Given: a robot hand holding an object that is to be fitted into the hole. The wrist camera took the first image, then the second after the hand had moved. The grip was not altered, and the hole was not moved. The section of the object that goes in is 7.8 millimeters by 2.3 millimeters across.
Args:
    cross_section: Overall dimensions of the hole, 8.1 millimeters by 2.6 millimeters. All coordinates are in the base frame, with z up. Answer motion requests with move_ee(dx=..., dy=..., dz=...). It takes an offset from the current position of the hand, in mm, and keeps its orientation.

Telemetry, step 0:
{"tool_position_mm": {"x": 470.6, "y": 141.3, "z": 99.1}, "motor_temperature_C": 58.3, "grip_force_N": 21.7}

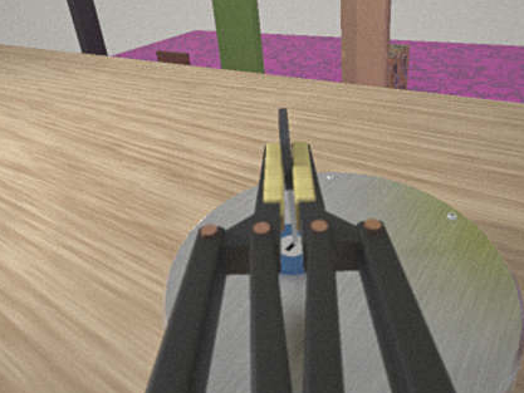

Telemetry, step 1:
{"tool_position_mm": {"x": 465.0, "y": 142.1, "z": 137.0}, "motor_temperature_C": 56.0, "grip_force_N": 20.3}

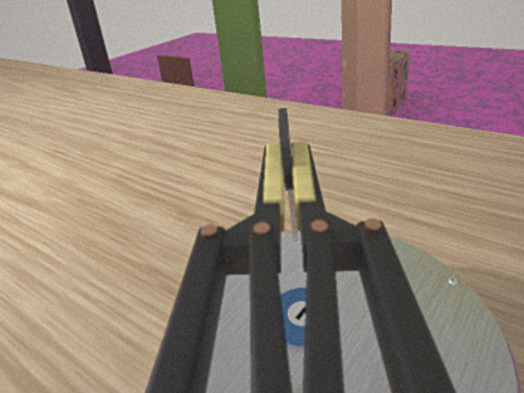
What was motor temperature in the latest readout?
56.0 C
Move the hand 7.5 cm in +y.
move_ee(dx=0.0, dy=75.0, dz=0.0)
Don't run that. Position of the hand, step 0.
{"x": 470.6, "y": 141.3, "z": 99.1}
